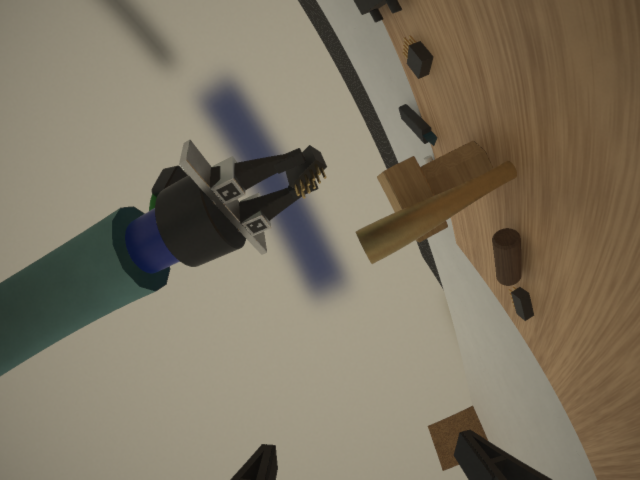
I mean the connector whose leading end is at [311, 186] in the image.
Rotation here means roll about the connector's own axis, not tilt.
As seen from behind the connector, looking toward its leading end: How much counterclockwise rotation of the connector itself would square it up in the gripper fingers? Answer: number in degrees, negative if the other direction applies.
+28
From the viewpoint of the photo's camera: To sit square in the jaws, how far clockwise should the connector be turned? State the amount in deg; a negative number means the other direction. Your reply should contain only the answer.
+28
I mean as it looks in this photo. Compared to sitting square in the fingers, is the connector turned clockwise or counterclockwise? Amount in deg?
counterclockwise, 28 degrees
